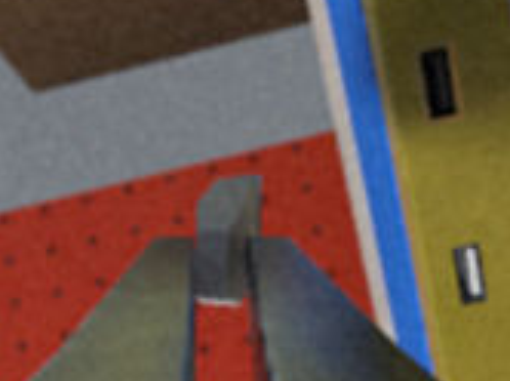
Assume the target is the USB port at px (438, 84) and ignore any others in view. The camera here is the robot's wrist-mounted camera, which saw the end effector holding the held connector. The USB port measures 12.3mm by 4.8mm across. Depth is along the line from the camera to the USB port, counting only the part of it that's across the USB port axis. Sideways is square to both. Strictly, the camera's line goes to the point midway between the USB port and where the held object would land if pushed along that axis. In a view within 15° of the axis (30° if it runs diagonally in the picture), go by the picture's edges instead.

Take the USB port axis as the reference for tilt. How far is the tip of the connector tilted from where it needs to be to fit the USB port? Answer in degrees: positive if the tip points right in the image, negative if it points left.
+8°
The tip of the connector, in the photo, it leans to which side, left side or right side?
right
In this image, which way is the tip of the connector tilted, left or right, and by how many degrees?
Right, 8 degrees
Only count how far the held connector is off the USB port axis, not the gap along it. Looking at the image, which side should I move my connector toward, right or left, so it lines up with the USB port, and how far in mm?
Right, 38 mm
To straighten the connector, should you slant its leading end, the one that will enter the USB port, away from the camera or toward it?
toward
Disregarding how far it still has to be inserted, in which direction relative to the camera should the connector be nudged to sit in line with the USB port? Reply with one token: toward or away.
toward
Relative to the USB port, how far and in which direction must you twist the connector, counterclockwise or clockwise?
Twist it 14° counterclockwise.
